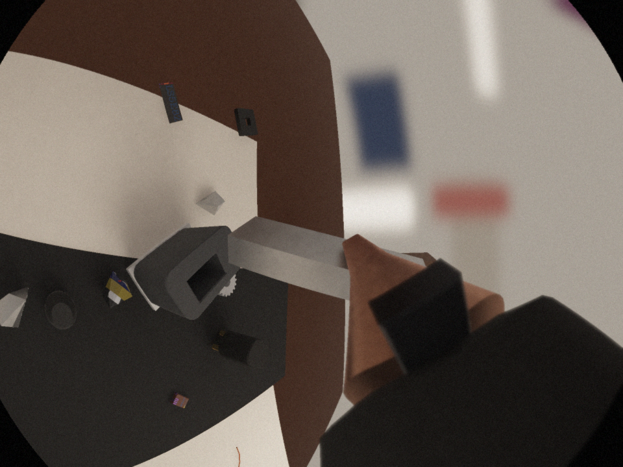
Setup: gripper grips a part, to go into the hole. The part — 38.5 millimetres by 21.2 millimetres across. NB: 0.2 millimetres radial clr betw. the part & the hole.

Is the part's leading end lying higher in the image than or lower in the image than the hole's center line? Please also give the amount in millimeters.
Higher, 32 mm
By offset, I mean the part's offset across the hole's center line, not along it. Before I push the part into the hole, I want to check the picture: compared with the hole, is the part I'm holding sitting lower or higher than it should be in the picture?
higher
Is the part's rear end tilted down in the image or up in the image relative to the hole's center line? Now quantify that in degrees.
Down, 13.9°
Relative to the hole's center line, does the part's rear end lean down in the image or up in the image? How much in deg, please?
Down, 13.9°
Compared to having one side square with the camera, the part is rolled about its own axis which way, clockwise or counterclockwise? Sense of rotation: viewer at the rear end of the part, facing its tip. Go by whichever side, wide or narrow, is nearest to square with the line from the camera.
Counterclockwise
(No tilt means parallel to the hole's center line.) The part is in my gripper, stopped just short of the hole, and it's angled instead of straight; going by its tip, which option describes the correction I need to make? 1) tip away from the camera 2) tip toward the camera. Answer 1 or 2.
1
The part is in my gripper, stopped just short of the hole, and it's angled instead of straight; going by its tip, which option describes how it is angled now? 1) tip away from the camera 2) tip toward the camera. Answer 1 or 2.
2
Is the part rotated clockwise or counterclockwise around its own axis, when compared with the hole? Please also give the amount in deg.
Clockwise, 8.1°
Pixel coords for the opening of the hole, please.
[208, 276]
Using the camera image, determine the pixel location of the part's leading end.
[242, 237]
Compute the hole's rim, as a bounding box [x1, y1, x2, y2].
[187, 252, 226, 302]
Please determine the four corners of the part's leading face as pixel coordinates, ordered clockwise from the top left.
[227, 235], [255, 216], [254, 240], [228, 262]
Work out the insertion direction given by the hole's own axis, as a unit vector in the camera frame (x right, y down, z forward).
[-0.92, 0.03, 0.38]
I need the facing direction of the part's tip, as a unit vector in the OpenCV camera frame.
[-0.95, -0.24, 0.19]
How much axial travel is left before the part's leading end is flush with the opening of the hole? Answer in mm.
37 mm
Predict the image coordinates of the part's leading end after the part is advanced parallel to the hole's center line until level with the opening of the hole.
[208, 238]
